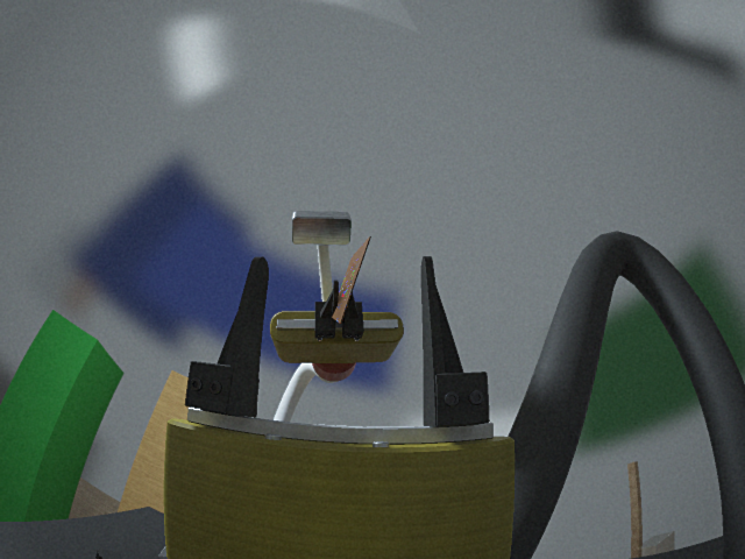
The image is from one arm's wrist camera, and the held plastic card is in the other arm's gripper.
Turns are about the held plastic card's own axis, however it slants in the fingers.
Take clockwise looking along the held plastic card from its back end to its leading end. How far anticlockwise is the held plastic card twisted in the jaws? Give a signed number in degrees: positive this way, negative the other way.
19

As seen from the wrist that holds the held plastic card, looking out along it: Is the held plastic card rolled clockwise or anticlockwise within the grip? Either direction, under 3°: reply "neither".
anticlockwise

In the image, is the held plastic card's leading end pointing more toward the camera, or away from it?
toward

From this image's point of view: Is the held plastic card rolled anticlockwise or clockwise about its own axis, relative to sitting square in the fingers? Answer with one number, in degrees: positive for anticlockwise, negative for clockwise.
-19

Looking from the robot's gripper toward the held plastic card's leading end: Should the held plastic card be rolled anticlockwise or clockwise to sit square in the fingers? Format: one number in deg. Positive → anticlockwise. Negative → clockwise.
-19
